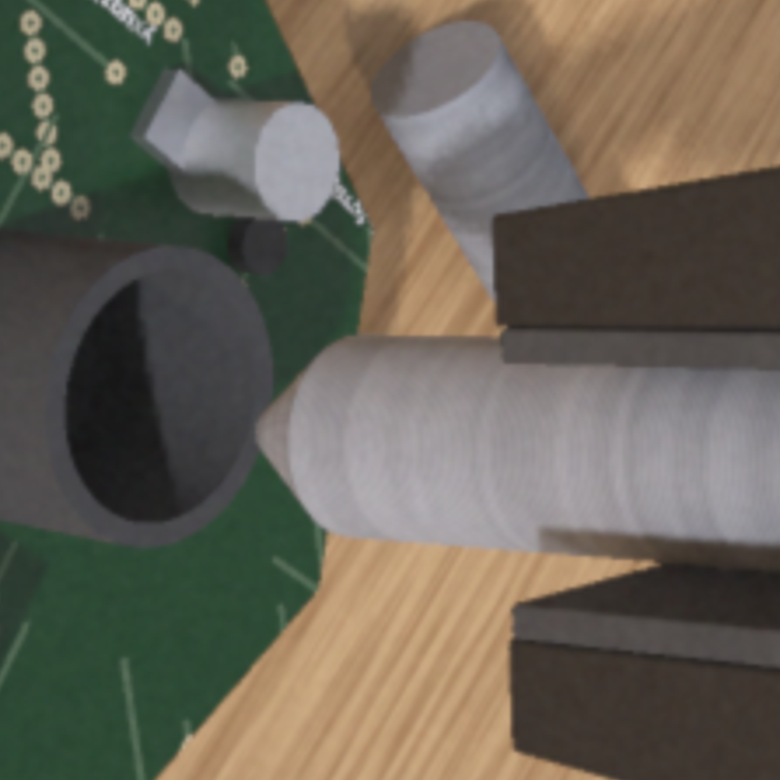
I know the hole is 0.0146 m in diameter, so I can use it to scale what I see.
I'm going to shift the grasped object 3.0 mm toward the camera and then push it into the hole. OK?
No. Tilt the grasped object's back end 4 degrees down in the image, pivoting on its tip. Then make that move, and push it straight in.
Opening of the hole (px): (164, 396)
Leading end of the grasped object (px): (272, 431)
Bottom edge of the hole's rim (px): (141, 523)
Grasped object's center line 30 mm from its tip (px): (701, 452)
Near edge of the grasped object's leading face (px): (256, 428)
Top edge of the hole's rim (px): (187, 271)
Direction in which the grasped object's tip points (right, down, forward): [-0.80, 0.05, 0.59]
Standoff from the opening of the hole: 6.1 mm
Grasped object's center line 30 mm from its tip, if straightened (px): (696, 497)
